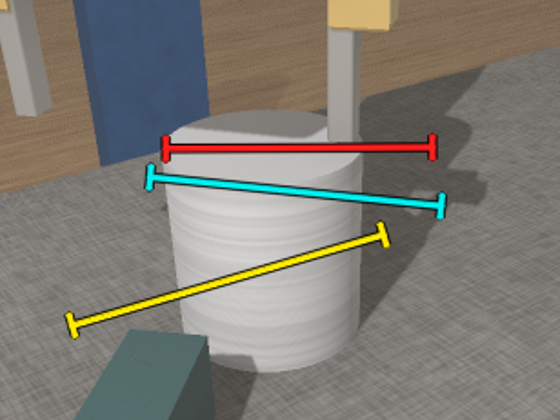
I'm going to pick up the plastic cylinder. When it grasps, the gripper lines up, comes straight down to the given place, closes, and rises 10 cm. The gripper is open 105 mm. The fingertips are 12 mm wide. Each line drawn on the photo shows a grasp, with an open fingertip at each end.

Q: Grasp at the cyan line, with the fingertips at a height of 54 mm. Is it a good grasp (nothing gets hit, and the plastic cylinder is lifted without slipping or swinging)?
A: Yes.
